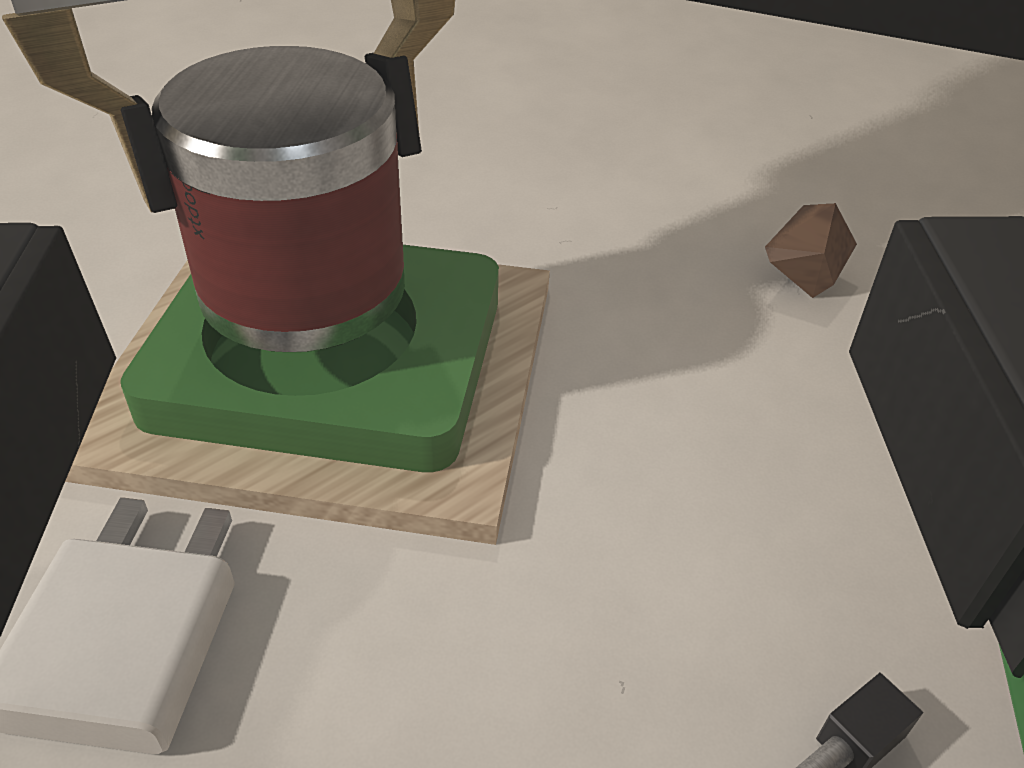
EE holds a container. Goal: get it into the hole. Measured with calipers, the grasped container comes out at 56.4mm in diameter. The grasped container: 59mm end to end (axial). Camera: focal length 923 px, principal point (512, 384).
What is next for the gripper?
Move the container 1.8 mm to the near side. Then slide it straight in.
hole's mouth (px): (310, 321)
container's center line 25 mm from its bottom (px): (292, 214)
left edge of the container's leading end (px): (207, 302)
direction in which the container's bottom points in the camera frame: [-0.04, 0.72, 0.69]
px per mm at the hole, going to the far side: 2.2
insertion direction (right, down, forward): [-0.03, 0.72, 0.69]
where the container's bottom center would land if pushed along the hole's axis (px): (308, 318)
